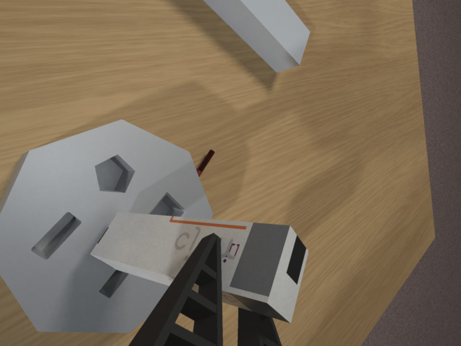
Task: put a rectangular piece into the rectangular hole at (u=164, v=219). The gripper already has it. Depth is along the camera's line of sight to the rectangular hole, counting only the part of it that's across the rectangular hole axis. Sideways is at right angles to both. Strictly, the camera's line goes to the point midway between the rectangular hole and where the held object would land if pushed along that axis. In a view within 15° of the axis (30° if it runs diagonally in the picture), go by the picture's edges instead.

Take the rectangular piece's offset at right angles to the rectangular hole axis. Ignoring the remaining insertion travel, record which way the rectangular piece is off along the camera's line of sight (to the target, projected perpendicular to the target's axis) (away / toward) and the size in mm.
Toward, 19.1 mm

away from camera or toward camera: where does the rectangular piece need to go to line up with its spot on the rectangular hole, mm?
away from camera, 19.1 mm

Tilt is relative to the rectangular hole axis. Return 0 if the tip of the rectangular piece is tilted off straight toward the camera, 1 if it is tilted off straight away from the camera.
0

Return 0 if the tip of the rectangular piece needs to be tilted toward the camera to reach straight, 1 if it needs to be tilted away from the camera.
1

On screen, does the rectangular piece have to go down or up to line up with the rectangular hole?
Up

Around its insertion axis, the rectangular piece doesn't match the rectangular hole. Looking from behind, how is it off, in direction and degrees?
Counter-clockwise by 3.8°

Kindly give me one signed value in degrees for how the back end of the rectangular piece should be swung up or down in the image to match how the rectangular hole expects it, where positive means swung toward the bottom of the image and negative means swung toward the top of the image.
+8.9°

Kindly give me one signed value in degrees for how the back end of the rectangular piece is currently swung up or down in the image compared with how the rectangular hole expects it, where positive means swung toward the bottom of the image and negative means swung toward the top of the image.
-8.9°
